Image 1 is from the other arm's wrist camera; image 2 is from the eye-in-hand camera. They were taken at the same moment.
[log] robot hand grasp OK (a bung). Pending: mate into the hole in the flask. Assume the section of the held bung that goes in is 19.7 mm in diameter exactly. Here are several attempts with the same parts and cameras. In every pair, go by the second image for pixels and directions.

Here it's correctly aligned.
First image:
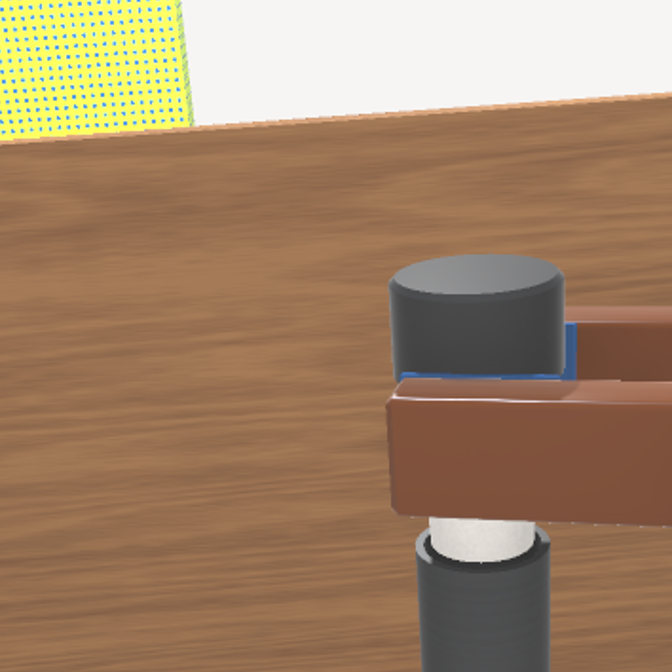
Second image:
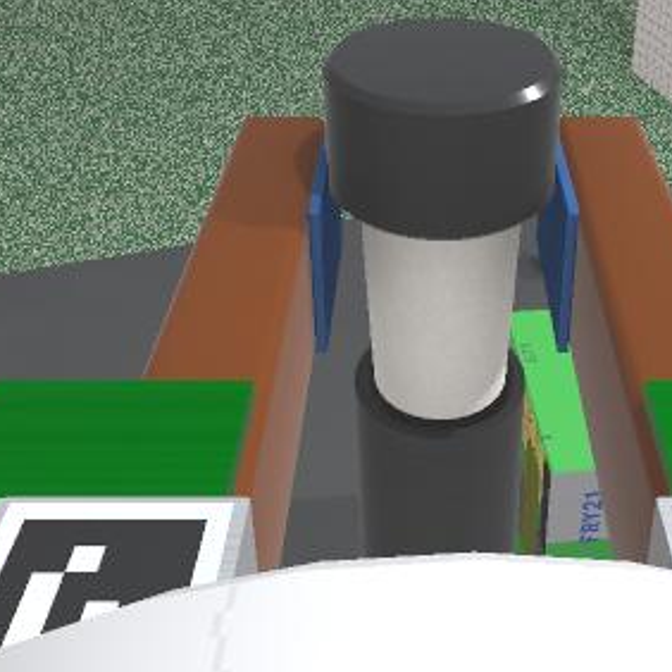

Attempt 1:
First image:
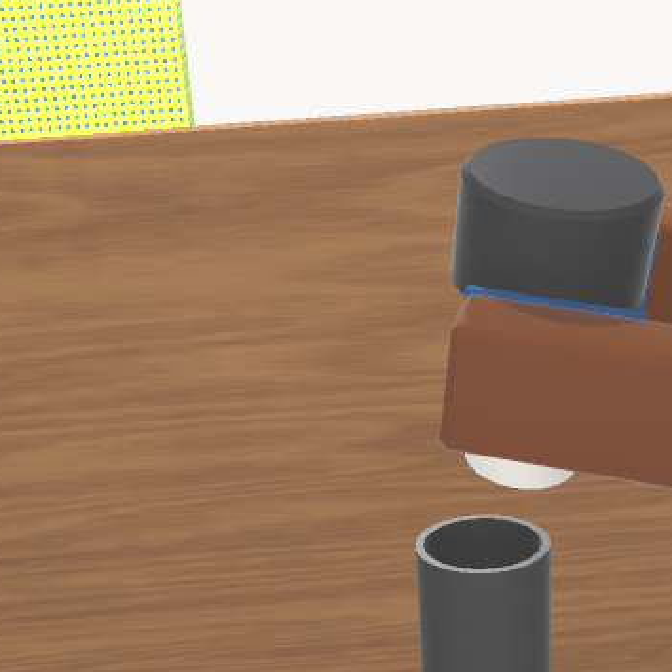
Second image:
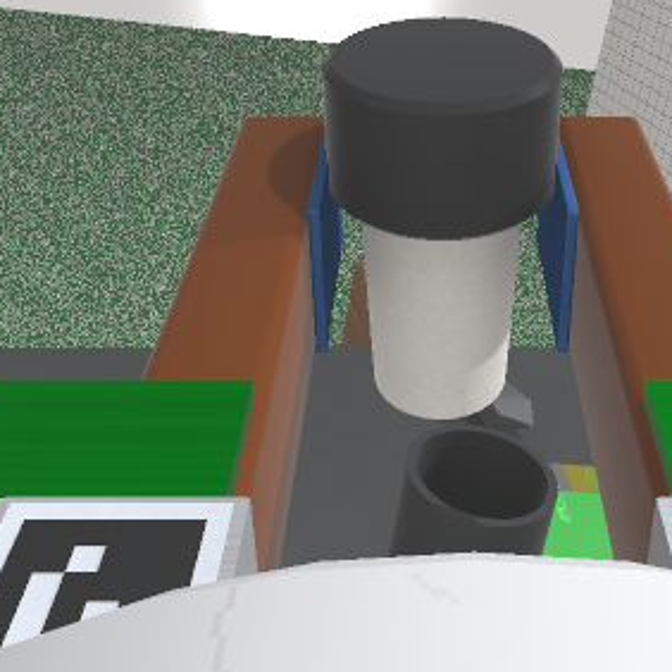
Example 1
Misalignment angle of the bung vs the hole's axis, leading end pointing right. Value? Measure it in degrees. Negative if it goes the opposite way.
9
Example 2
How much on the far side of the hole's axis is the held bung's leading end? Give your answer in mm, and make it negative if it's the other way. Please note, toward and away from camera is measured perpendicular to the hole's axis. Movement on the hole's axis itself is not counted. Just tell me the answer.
-9.9
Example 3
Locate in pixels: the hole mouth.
(482, 471)
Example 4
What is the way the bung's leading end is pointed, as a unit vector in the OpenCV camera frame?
[0.00, 0.90, 0.43]
